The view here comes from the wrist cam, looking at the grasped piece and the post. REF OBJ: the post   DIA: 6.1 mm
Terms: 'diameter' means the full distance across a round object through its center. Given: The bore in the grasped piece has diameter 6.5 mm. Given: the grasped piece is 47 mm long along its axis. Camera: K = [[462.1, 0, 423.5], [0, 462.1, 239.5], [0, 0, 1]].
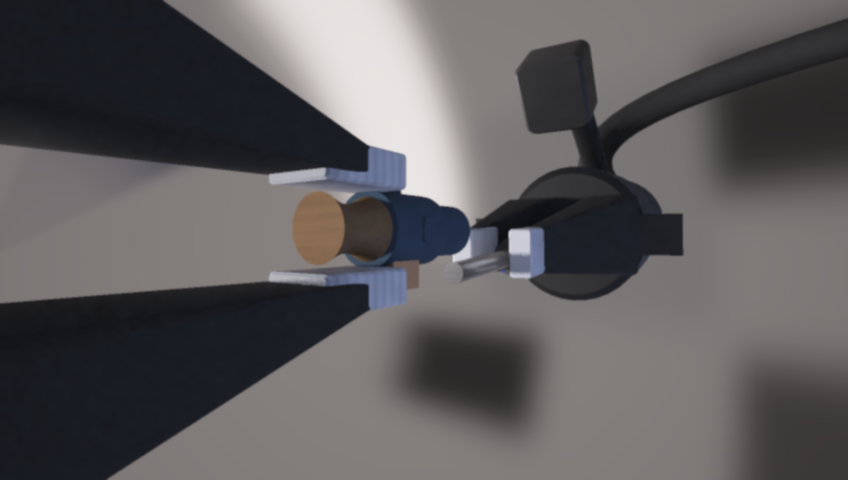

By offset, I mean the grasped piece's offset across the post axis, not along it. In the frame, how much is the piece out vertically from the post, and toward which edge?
11 mm, toward the top edge
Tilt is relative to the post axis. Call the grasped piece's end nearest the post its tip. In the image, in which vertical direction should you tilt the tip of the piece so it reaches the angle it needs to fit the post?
Up
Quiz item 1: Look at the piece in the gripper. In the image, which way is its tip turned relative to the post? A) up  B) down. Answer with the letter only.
B
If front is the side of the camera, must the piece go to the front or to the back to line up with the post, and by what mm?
To the back, 3 mm.
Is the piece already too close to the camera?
Yes
